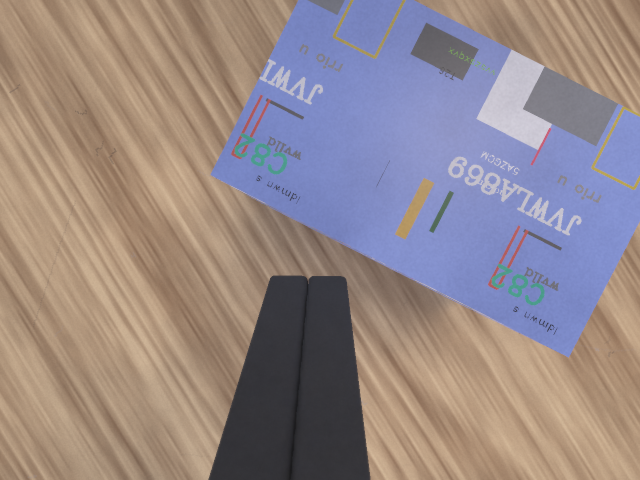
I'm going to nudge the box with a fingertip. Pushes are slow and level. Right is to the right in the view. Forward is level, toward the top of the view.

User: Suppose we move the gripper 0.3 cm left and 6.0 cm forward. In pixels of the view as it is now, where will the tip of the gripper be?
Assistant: [297, 85]

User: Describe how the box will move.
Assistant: It slides, and turns clockwise by about 35° (seen from above).
